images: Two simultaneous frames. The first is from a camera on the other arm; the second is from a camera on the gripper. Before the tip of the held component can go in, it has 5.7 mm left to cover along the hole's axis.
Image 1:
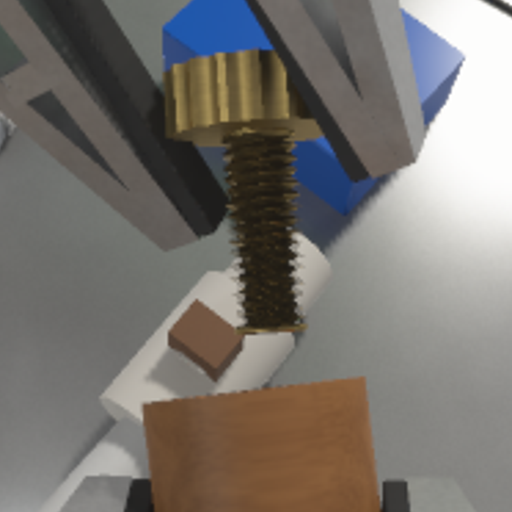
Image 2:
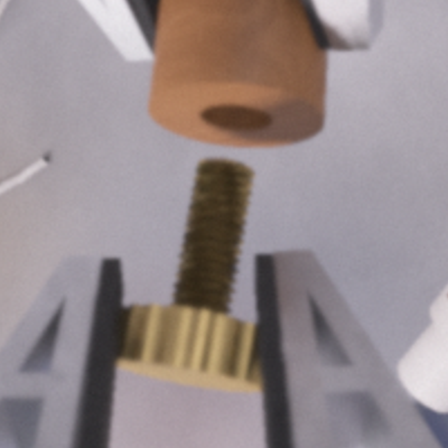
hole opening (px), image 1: x=253, y=390
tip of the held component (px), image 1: x=271, y=332
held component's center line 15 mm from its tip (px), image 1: x=261, y=187
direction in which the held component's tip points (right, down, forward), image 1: [0.07, 1.00, 0.06]
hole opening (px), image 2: x=236, y=118
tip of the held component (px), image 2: x=226, y=168
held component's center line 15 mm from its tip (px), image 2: x=205, y=279
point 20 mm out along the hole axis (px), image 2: x=222, y=271
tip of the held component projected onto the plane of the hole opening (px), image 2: x=229, y=127
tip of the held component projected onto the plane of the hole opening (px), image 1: x=277, y=386
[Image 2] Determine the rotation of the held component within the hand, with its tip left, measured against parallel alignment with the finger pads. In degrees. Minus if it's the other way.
-11
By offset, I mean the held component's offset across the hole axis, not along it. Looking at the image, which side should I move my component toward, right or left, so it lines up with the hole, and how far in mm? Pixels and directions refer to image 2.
Right, 0.7 mm
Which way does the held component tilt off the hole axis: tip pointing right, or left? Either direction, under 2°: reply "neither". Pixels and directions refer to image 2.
right
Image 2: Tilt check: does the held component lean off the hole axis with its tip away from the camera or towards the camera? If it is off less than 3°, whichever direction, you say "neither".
neither
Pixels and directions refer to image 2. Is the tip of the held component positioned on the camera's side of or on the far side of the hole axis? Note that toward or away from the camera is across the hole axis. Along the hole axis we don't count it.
far side
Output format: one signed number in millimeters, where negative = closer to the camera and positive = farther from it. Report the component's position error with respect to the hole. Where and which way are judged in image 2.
3.5
